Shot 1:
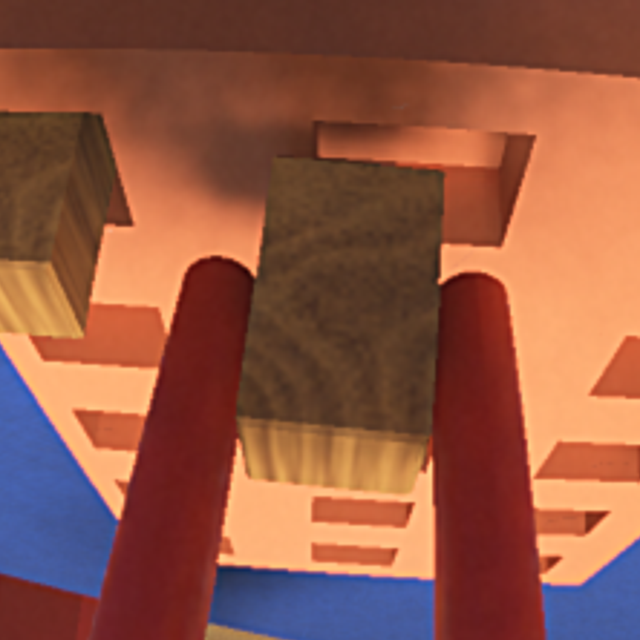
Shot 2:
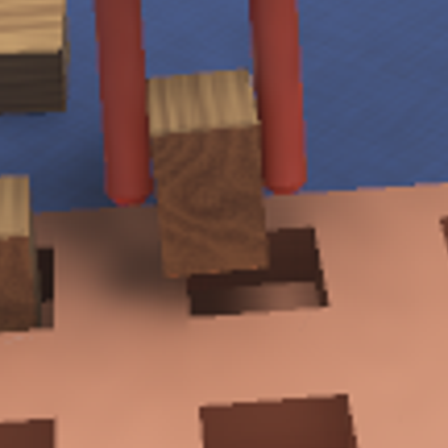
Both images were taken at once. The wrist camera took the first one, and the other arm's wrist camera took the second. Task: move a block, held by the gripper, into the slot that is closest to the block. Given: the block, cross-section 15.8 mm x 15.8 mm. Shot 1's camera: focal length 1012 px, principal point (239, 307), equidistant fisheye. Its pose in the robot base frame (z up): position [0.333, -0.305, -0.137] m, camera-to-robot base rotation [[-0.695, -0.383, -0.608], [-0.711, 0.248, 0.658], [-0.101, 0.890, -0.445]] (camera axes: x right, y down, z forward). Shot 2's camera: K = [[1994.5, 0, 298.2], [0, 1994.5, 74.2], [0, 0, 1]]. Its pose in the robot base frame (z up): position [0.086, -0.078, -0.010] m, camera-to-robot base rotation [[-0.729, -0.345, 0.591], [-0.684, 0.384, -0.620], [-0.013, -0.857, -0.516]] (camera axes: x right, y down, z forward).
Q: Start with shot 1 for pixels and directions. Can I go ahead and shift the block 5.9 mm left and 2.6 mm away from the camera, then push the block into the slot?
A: Not yet. That move goes the wrong way. Swing the block's rear end 2° right, pivoting on its tip. Move the block 5.9 mm right and 2.6 mm away from the camera. Then slide it straight in.
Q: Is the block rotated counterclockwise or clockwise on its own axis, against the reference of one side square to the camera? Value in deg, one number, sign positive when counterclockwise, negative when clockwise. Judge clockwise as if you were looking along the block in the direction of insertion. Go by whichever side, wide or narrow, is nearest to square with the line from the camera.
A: 1
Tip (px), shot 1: (356, 205)
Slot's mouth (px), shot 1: (416, 189)
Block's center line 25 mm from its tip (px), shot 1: (332, 445)
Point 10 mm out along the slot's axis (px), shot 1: (414, 274)
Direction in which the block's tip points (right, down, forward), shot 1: [0.14, -0.89, 0.44]
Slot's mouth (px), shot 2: (253, 270)
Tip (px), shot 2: (213, 244)
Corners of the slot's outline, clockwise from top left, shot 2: (181, 236), (314, 226), (330, 307), (189, 318)
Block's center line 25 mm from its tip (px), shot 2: (201, 108)
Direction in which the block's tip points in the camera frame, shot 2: [0.05, 0.85, 0.52]
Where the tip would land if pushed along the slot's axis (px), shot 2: (214, 264)
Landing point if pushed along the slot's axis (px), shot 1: (358, 173)
